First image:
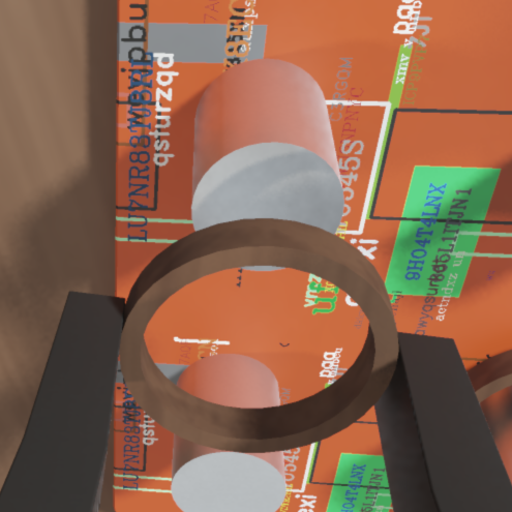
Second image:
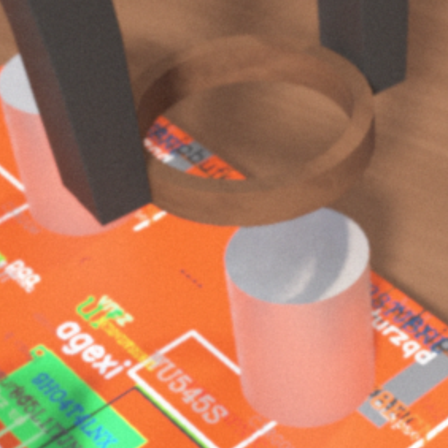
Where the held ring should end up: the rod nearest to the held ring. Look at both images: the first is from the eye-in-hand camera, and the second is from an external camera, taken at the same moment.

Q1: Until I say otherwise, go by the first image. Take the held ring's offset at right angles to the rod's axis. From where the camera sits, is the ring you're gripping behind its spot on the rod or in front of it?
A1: Behind

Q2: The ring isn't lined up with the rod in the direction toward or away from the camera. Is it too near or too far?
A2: Too far

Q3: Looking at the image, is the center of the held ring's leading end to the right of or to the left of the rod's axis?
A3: left

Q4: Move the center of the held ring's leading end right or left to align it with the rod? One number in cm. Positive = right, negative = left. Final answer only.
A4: +0.29
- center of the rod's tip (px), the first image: (266, 210)
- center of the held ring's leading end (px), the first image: (253, 329)
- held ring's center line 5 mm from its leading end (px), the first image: (254, 351)
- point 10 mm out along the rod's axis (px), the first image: (269, 248)
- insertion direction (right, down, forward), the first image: [0.12, -0.67, 0.73]
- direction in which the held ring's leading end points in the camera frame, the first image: [0.12, -0.67, 0.73]
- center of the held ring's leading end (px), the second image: (249, 144)
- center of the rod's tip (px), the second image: (296, 253)
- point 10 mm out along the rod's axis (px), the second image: (292, 205)
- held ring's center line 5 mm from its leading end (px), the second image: (246, 118)
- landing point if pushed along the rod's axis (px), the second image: (258, 216)
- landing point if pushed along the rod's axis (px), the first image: (250, 269)
